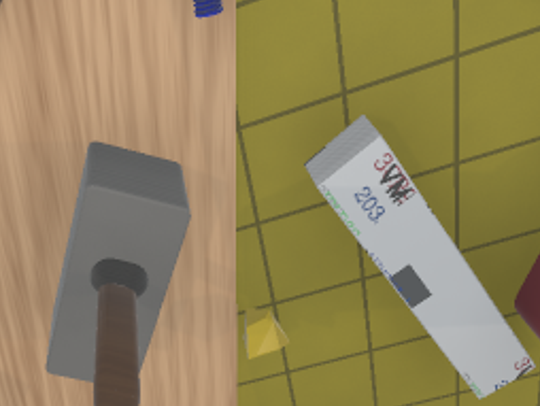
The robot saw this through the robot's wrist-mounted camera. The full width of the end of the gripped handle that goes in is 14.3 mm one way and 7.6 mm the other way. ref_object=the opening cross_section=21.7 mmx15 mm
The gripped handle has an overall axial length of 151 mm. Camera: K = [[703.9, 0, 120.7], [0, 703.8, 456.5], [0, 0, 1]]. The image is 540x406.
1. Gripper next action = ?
It's lined up and straight, so push it straight in.
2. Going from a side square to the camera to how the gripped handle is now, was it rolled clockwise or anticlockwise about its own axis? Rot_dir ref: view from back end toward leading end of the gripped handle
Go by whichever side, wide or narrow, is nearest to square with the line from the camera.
Clockwise
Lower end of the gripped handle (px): (117, 290)
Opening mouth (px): (119, 279)
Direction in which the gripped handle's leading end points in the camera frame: [0.00, -0.67, 0.74]
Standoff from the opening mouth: 6.1 mm
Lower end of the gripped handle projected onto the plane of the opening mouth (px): (117, 282)
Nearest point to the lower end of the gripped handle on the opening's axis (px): (119, 287)
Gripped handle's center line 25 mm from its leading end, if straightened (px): (117, 326)
